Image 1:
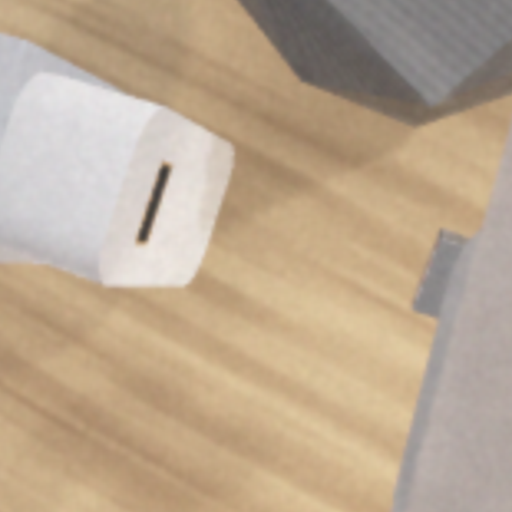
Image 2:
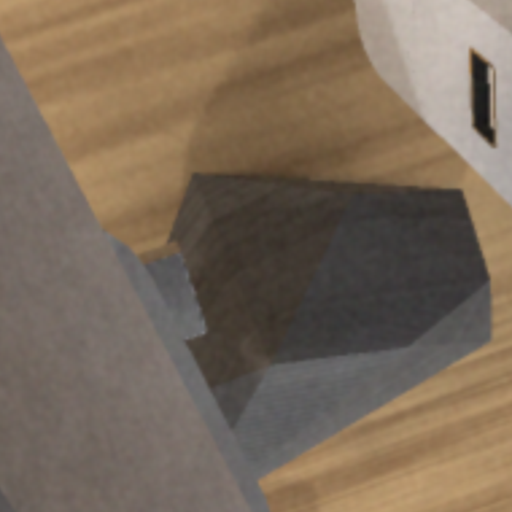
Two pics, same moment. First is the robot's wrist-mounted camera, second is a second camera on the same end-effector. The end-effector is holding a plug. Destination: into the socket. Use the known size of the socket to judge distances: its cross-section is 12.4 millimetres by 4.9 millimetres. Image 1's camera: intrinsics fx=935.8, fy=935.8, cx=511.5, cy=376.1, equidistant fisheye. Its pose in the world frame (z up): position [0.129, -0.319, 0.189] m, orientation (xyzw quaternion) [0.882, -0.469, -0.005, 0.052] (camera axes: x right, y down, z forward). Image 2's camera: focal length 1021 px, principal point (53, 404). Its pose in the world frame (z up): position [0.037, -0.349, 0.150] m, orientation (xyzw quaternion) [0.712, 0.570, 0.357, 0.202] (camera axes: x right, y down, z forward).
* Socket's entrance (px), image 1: (153, 203)
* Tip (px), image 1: (425, 269)
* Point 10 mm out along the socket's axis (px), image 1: (211, 223)
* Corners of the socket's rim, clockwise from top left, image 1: (161, 163), (171, 167), (146, 243), (135, 241)
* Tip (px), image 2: (192, 286)
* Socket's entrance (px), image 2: (483, 99)
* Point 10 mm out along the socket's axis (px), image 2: (410, 134)
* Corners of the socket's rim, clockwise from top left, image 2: (471, 49), (493, 68), (494, 146), (474, 127)
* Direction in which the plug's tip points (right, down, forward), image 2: [0.93, -0.30, -0.20]
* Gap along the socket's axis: 43 mm
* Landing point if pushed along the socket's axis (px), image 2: (501, 138)
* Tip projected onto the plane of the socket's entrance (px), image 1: (153, 177)

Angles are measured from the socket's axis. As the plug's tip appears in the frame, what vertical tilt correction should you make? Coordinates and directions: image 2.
Tip tilted up

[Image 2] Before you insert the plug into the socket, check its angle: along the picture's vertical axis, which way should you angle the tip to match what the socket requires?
Up

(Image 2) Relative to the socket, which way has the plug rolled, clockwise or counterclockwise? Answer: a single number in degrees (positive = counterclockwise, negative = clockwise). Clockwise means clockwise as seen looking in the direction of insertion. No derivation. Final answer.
23

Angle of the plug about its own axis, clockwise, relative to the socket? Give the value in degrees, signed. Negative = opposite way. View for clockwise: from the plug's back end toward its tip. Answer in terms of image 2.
-23

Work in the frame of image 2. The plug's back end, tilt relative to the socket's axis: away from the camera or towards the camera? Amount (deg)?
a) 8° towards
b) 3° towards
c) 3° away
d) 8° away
d
